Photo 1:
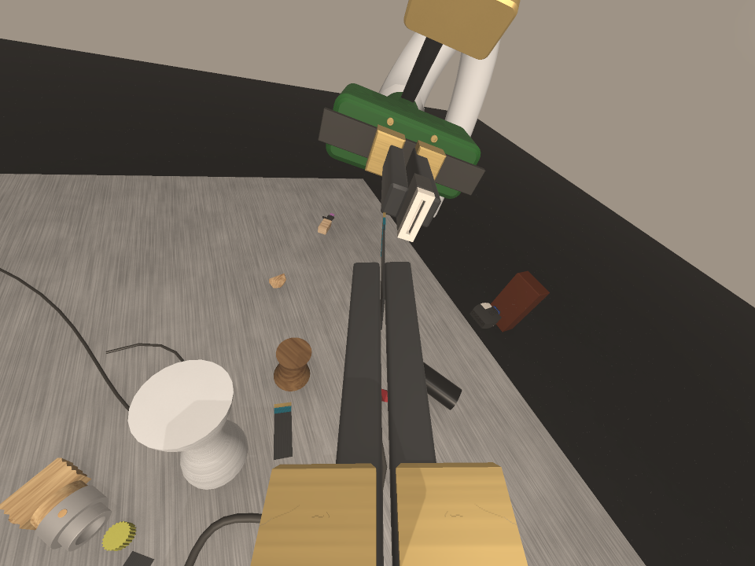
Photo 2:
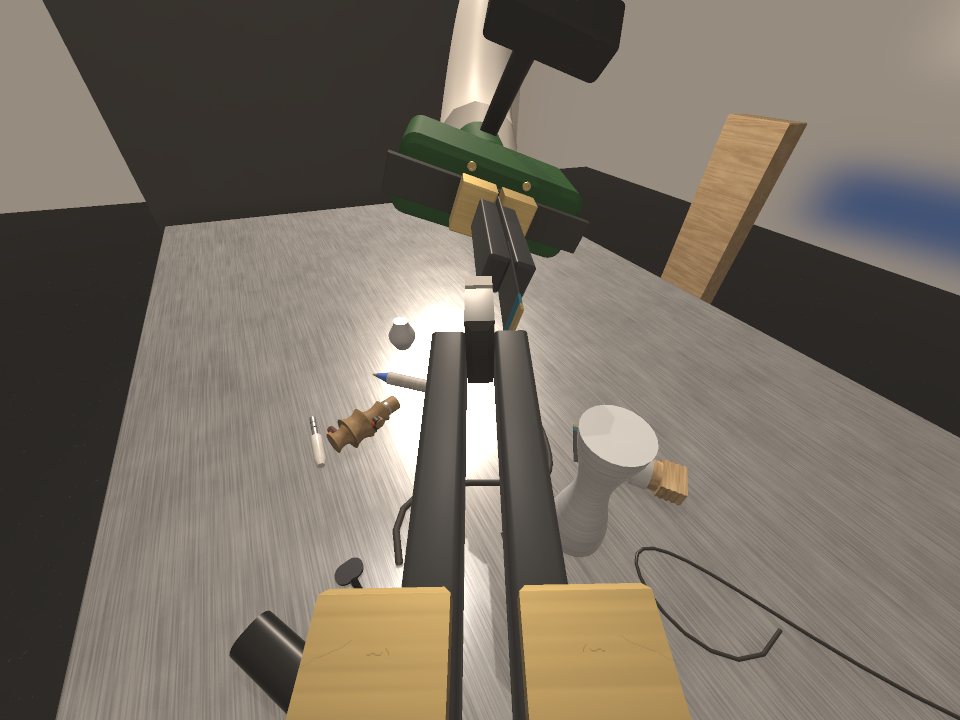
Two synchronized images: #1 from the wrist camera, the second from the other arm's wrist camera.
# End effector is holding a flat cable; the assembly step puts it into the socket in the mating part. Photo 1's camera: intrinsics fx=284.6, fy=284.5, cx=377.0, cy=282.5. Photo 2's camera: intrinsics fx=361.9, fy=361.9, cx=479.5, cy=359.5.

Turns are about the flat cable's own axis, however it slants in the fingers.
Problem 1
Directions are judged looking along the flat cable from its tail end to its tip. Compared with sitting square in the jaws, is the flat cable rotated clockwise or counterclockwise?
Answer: Clockwise
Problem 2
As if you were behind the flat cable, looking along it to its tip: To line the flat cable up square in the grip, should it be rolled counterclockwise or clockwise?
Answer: Counterclockwise
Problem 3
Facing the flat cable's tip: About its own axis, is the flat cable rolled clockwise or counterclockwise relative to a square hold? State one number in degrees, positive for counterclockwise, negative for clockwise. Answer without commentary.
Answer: +4
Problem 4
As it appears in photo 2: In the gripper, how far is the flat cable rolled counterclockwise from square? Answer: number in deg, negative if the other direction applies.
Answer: +4
